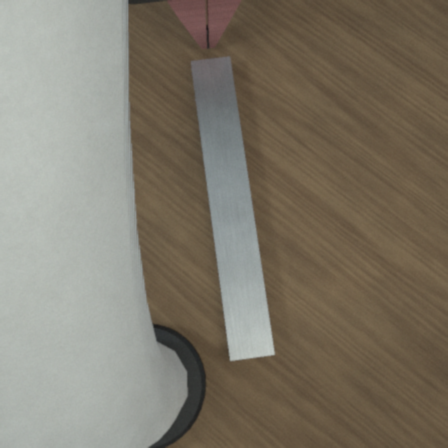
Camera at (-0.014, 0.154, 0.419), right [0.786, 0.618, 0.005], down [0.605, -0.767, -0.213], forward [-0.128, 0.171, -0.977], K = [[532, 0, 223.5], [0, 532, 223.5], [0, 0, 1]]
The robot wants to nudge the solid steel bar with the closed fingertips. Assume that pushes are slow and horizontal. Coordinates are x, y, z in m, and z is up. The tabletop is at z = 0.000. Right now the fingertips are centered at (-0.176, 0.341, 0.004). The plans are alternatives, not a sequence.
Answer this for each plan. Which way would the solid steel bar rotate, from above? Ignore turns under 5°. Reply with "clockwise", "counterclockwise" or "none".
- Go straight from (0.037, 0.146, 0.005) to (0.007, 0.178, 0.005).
none
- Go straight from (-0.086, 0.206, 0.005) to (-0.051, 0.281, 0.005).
counterclockwise
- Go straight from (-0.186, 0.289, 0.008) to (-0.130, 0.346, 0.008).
clockwise
